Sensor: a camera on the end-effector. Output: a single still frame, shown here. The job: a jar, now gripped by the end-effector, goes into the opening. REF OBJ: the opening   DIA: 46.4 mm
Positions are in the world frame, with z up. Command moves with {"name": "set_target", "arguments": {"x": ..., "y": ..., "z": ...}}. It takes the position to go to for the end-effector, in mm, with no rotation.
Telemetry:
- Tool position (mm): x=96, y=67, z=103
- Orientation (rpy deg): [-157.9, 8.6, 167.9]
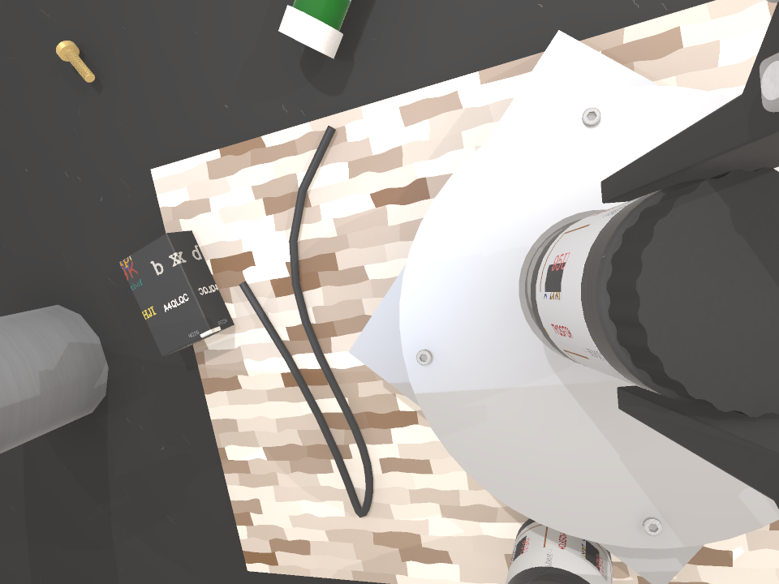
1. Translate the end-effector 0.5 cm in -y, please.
{"name": "set_target", "arguments": {"x": 96, "y": 62, "z": 103}}
